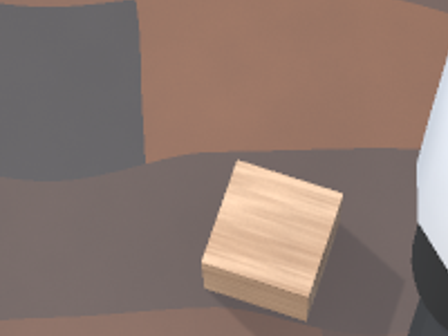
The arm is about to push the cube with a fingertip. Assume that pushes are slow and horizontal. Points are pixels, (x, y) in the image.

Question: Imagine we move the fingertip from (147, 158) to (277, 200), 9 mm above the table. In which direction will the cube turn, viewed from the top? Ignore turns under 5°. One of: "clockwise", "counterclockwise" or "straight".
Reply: clockwise
